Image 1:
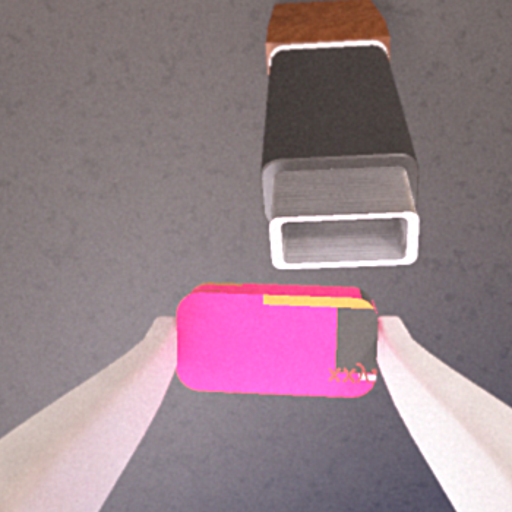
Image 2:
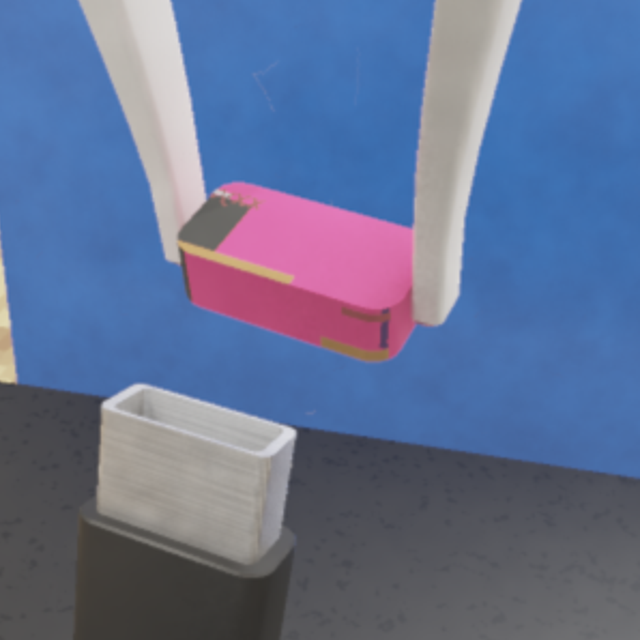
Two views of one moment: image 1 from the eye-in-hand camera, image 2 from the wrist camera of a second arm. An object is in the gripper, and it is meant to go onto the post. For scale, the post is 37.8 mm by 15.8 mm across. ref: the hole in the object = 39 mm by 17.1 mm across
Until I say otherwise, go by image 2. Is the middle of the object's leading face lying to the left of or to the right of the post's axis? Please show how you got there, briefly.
Leading end at (304, 296), post at (199, 418)
Gap along the axis ≈ 28.4 mm
Pushed straight on, it lands at (283, 432)
Its miss has a component of 85.5 px to the right
Scale that way ≈ 4.95 px/mm
Offset = 85.5 / 4.95 = 17.3 mm
Final answer: right
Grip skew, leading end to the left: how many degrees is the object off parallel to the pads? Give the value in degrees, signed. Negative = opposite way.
4
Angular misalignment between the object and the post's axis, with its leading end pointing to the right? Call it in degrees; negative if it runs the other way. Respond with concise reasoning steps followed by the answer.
Leading end at (304, 296)
10 mm back along its center line: (302, 254)
If it were straight, that would be at (311, 243)
The difference has a component of 8.8 px to the left
At about 5.51 px/mm, that's 8.8 / 5.51 = 1.6 mm
Its tail end leans asin(1.6 / 10) = 9° that way, so its leading end points to the right
Final answer: 9
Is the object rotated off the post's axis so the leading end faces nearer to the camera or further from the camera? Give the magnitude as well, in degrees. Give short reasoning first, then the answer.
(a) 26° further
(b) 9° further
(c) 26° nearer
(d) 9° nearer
If it were straight, the object would be seen about 74° from end-on
It's seen about 48° from end-on
Its tail end leans 74 - 48 = 26° nearer to the camera, so its leading end points further from the camera
Final answer: a
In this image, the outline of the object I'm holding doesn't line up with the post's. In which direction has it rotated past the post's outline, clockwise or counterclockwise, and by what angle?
Clockwise, 4°.
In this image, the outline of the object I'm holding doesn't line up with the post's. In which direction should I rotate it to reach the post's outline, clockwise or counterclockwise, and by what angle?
Counterclockwise, 4°.
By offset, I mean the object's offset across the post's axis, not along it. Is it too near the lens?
Yes
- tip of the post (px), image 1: (344, 241)
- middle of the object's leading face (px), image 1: (279, 330)
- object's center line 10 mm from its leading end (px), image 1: (277, 341)
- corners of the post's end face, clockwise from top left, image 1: (269, 218), (418, 212), (415, 262), (274, 268)
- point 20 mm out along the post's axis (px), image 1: (348, 288)
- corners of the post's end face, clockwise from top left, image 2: (97, 406), (138, 382), (299, 430), (268, 458)
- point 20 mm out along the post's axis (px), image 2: (208, 324)
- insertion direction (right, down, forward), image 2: [-0.13, 0.89, 0.43]
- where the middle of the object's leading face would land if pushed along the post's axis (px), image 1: (281, 259)
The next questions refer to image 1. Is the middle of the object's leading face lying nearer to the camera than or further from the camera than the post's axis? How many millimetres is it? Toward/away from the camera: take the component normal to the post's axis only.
further, 5.2 mm
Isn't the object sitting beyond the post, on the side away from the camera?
Yes
